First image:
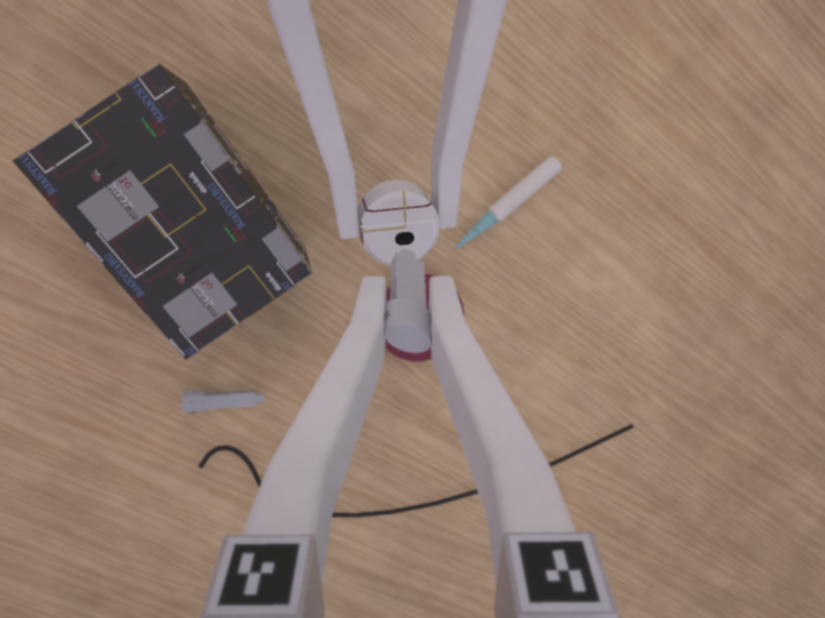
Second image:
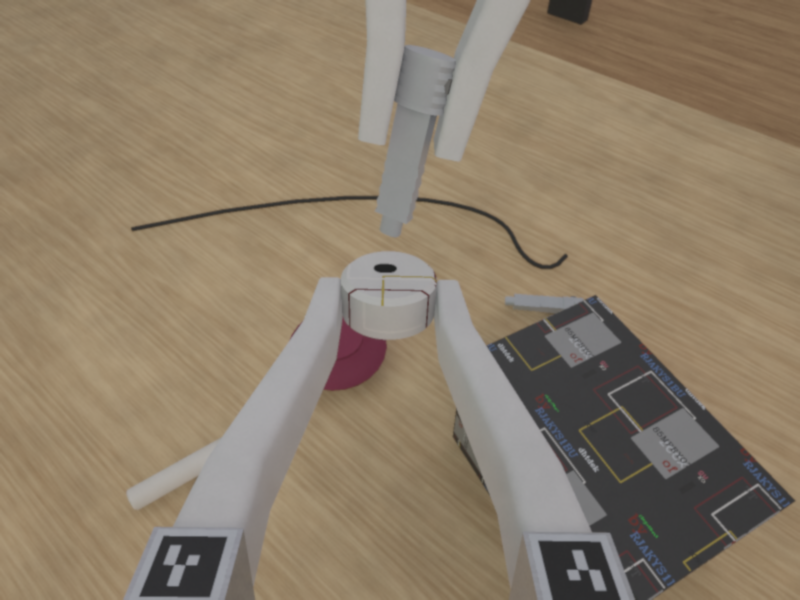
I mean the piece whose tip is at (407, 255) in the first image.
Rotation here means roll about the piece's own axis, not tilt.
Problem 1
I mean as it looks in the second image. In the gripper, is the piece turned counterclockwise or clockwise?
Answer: Clockwise
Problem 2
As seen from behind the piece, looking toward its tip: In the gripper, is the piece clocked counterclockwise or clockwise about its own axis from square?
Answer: Clockwise
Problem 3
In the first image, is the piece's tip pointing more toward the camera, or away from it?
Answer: Away
